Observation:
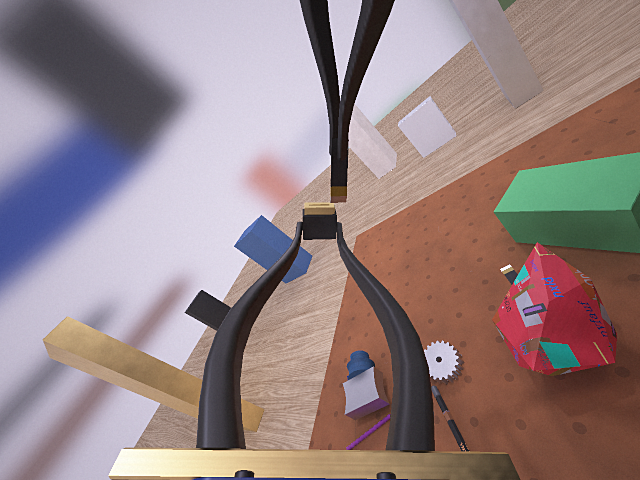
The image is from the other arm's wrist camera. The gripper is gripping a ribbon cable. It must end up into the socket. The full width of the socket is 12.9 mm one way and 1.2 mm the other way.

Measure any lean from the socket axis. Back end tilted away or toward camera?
away

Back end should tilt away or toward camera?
toward

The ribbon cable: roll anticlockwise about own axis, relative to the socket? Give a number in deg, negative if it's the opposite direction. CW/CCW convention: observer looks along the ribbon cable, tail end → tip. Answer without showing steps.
27
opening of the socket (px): (319, 204)
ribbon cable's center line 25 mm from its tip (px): (339, 161)
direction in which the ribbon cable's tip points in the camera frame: [-0.01, 0.97, 0.26]
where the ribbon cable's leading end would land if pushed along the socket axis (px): (338, 204)
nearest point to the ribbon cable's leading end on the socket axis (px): (319, 202)
